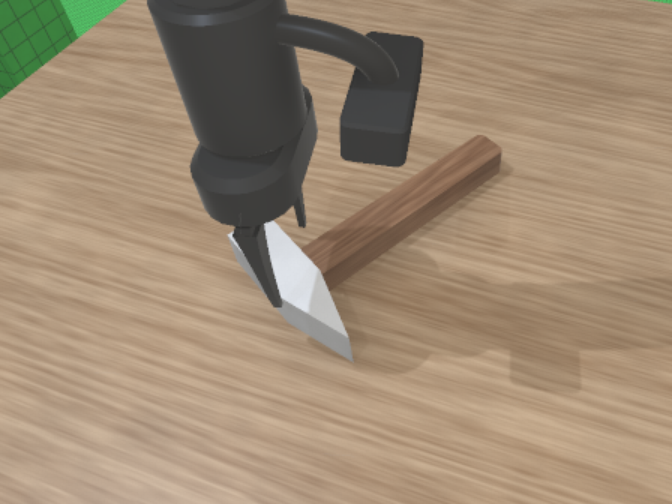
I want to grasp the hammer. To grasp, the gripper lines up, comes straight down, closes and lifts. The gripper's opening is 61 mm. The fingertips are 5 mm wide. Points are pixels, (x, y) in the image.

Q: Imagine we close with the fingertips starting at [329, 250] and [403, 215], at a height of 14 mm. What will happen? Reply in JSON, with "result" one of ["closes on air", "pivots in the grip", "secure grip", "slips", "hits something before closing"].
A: {"result": "hits something before closing"}
